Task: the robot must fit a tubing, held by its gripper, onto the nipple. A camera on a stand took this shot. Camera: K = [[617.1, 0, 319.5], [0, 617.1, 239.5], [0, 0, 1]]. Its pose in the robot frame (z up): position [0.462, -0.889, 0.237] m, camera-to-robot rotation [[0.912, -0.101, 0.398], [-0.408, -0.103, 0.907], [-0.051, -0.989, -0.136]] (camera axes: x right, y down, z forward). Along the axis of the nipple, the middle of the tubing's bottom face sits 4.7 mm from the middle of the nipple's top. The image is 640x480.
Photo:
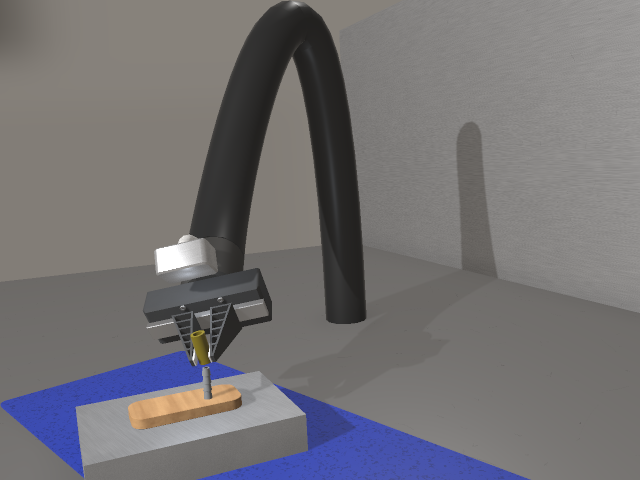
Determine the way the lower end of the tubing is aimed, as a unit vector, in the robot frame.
[0.23, 0.06, -0.97]
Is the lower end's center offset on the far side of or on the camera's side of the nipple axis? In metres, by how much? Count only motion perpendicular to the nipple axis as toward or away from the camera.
Can't tell exactly from this view: somewhere between 0.0020 m to the camera's side and 0.0090 m to the far side. I'd look again from closer, or from another side.
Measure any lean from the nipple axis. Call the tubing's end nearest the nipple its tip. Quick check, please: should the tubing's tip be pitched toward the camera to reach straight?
Yes
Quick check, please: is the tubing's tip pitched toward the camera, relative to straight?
No
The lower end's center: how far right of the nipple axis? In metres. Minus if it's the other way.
0.0008
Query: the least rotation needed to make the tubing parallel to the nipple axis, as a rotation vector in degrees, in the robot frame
[-4, 13, 0]
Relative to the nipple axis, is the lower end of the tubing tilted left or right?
Right
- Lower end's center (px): x=206, y=361
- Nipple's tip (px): x=205, y=367
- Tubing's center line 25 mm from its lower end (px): x=197, y=334
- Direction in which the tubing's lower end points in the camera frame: [0.23, 0.93, 0.28]
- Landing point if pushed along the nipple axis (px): x=206, y=367
